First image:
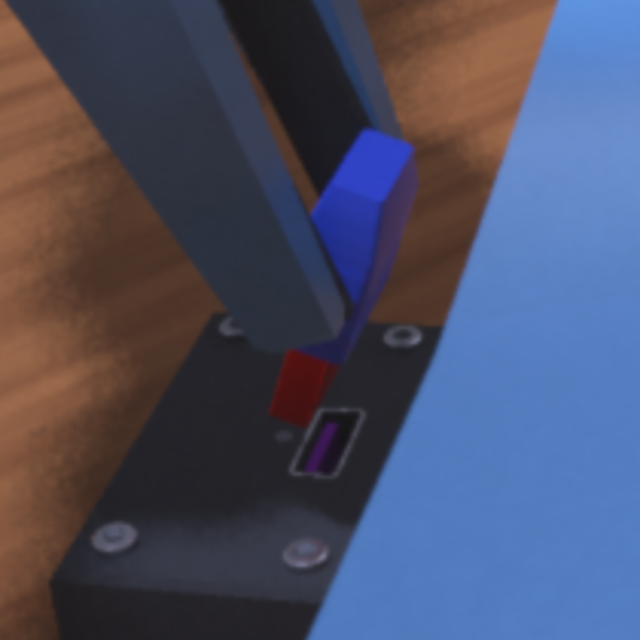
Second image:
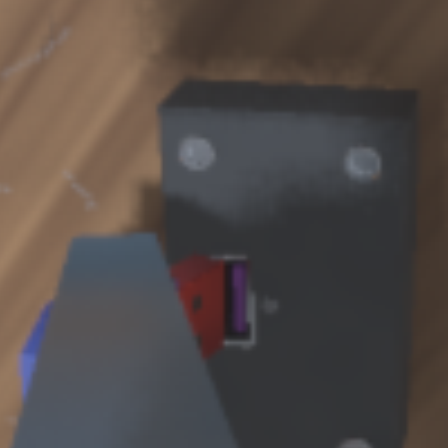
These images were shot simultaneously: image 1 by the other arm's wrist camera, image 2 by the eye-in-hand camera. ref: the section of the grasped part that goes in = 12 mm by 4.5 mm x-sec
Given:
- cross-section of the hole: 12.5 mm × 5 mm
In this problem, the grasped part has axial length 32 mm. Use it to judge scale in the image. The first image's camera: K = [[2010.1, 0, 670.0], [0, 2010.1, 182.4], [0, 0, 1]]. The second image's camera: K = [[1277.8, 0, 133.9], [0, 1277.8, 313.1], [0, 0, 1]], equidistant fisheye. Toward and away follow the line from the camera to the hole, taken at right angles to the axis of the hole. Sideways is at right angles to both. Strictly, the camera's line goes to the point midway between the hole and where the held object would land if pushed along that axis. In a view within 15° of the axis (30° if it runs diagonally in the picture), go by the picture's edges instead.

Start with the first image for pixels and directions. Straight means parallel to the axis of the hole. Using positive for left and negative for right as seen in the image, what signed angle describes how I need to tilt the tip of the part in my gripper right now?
-18°

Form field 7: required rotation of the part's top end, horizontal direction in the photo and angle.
Left, 18°

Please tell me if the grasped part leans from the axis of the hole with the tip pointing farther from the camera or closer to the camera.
Farther

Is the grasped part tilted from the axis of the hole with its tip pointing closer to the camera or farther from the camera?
Farther

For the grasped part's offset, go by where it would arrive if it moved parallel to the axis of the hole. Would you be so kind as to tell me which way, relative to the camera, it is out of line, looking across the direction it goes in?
Toward the camera

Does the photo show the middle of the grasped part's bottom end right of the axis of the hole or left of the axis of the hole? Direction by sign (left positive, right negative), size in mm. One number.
2.0

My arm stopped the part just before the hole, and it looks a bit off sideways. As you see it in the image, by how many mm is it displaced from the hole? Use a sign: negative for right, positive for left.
+2.0 mm

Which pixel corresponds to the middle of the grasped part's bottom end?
[304, 391]

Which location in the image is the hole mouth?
[328, 441]

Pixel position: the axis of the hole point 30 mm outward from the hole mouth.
[304, 217]

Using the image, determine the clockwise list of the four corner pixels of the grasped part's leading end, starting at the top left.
[302, 353], [339, 367], [306, 430], [267, 416]

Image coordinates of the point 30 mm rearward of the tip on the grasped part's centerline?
[370, 176]

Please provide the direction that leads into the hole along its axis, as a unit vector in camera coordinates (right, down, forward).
[0.01, 0.88, 0.48]

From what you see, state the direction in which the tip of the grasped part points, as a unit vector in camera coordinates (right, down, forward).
[-0.32, 0.80, 0.51]

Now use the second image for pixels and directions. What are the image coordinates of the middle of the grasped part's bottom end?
[209, 300]

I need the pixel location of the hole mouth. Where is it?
[231, 301]

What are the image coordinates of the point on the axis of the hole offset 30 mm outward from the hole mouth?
[165, 418]

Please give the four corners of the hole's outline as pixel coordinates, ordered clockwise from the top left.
[211, 257], [248, 260], [250, 343], [214, 340]

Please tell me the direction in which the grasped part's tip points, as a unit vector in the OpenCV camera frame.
[0.61, -0.37, 0.70]

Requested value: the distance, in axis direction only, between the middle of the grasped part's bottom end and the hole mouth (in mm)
10.9 mm

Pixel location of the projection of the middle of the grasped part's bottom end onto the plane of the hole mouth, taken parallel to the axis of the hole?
[231, 263]

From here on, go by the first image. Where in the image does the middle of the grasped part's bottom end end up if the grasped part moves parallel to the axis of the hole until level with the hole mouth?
[313, 470]
